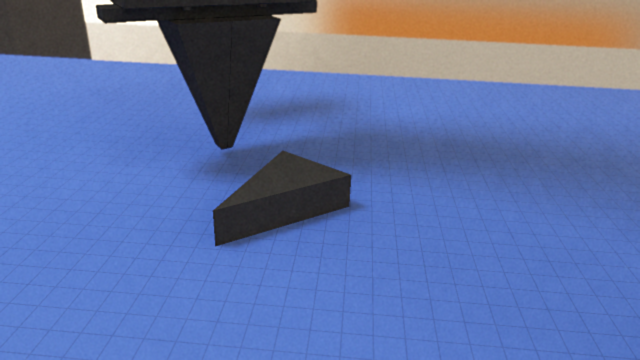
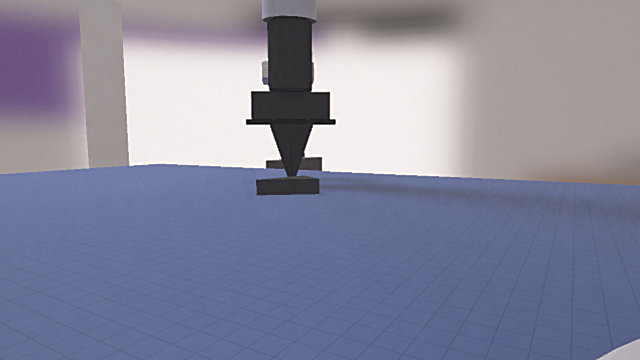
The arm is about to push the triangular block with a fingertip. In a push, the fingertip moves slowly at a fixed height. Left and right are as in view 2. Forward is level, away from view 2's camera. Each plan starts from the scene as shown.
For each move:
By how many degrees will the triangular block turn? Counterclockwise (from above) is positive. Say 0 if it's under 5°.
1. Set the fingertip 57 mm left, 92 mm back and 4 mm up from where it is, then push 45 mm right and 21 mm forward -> 0
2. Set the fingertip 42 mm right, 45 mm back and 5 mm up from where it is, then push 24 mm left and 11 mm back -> 0
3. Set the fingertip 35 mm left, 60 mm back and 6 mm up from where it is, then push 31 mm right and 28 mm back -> 44
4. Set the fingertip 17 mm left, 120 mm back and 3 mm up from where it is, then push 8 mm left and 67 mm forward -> -45
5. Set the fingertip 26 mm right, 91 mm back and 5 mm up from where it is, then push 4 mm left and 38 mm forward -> 47
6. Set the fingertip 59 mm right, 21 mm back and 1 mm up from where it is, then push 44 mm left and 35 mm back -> 0
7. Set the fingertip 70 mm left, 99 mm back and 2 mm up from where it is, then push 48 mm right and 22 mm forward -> 0
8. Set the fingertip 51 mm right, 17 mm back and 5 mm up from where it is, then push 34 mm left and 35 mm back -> 0
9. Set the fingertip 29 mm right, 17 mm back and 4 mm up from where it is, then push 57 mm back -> -18
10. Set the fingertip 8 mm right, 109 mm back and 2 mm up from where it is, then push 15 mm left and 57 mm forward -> -44
